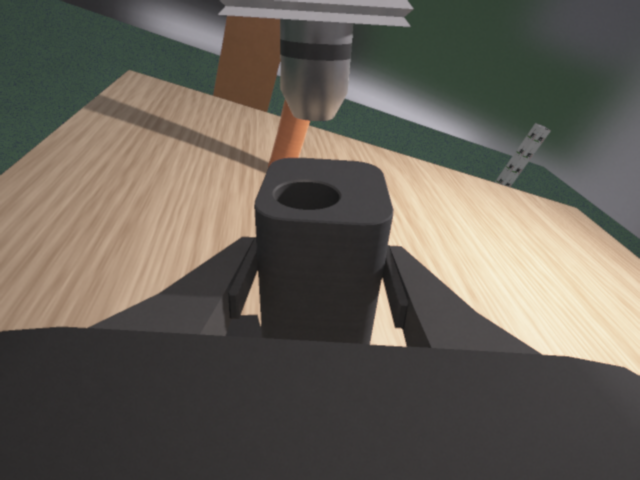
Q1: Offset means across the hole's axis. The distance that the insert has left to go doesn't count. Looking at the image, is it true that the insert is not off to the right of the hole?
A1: No
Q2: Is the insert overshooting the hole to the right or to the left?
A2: right
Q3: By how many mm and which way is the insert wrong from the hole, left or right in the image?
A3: 1 mm right
